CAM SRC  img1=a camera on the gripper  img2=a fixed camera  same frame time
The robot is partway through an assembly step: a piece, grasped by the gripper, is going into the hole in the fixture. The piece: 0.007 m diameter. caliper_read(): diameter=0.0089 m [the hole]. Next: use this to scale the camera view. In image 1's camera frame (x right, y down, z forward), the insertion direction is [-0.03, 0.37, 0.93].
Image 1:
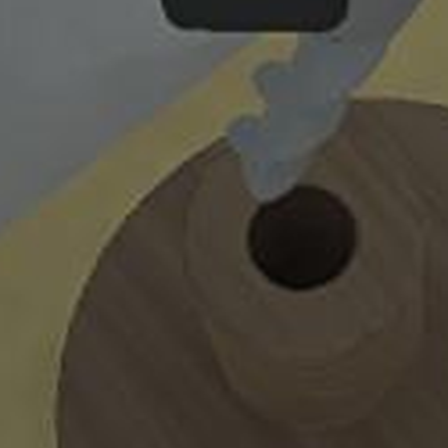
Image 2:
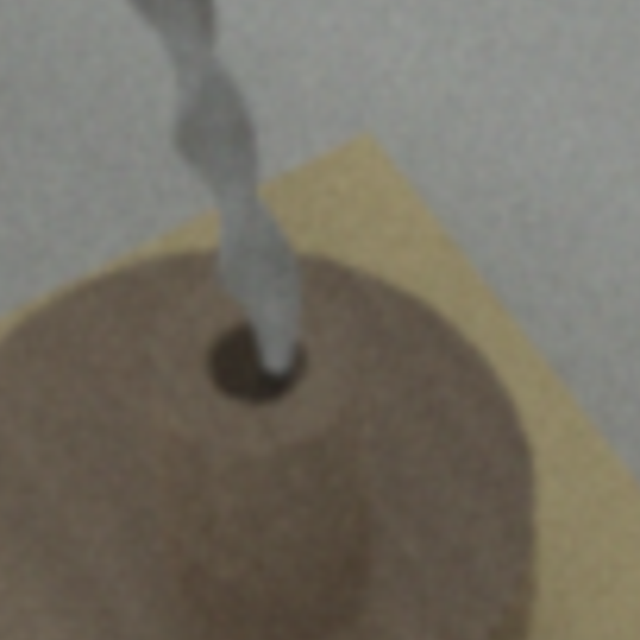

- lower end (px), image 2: (278, 341)
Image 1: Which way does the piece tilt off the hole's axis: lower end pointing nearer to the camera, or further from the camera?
further
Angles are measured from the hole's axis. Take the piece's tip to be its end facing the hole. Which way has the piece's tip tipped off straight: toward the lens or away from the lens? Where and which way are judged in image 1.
Away from the lens, by 7.0°.
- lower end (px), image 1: (260, 159)
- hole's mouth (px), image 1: (301, 235)
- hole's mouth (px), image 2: (257, 360)
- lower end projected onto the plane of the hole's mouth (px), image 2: (282, 399)
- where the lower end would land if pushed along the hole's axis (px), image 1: (267, 190)
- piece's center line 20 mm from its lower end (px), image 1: (293, 103)
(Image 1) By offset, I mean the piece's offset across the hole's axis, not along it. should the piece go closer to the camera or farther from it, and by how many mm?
closer to the camera, 4.4 mm
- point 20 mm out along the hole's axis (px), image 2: (248, 230)
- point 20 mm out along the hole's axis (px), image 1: (287, 167)
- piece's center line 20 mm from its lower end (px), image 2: (231, 191)
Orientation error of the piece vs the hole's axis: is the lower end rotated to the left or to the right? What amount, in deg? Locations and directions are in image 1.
left, 9.1°
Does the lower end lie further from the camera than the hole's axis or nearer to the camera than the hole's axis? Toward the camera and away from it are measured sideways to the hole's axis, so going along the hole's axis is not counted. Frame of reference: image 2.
nearer
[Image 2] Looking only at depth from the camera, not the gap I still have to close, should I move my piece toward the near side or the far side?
Toward the far side.
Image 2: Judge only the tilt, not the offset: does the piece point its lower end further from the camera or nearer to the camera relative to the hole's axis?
nearer
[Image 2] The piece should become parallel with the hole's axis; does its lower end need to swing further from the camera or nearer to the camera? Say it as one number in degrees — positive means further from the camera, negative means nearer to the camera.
+6.8
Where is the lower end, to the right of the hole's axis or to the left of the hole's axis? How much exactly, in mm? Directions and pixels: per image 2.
right, 2.0 mm
